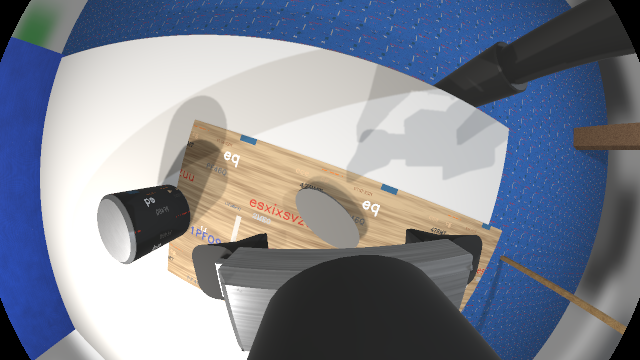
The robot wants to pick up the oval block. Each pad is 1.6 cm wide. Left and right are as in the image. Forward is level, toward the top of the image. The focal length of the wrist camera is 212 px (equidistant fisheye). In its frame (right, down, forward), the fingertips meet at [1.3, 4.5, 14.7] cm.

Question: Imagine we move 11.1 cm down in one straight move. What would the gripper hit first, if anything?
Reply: The table
